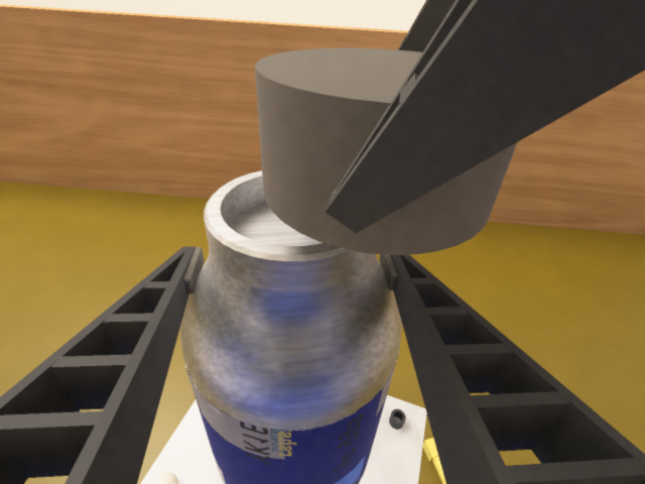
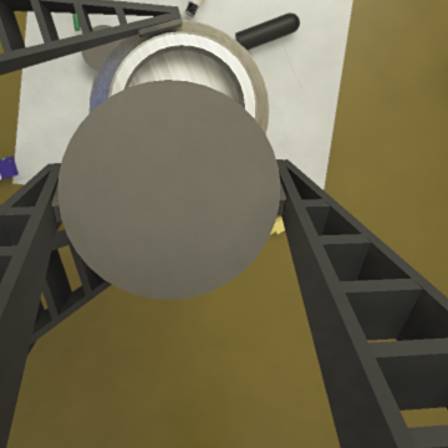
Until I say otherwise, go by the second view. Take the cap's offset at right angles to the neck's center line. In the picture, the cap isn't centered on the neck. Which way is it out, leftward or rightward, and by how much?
Leftward, 4 mm
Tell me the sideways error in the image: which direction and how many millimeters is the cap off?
Left, 4 mm
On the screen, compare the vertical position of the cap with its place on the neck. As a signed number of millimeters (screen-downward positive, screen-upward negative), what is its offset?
+19 mm
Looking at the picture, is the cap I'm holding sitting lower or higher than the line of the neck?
lower
